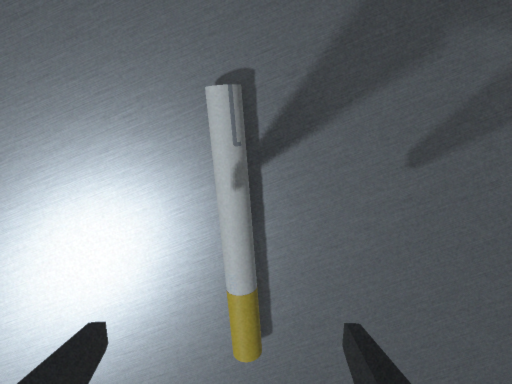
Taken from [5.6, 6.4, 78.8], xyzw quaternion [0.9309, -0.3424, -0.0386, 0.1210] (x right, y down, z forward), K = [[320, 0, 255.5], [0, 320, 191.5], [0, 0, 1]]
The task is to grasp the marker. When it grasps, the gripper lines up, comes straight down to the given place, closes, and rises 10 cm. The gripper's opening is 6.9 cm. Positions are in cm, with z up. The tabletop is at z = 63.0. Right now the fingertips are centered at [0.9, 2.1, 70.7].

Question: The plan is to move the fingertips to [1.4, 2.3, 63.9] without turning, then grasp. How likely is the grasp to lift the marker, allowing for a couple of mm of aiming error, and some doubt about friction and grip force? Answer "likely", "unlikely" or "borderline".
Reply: borderline

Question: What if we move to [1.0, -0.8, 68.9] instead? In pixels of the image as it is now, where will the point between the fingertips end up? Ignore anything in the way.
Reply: [282, 349]

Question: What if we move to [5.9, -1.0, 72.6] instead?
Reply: [470, 354]

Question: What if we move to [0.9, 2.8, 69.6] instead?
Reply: [214, 295]

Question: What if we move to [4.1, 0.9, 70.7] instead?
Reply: [337, 297]
